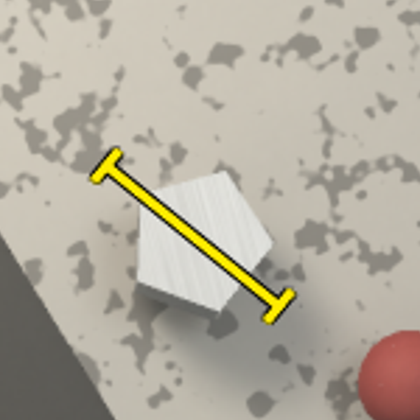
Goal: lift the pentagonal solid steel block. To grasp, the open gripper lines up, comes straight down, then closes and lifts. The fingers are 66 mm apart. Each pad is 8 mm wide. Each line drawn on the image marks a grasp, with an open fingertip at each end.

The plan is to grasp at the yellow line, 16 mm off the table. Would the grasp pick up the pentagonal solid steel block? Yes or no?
Yes
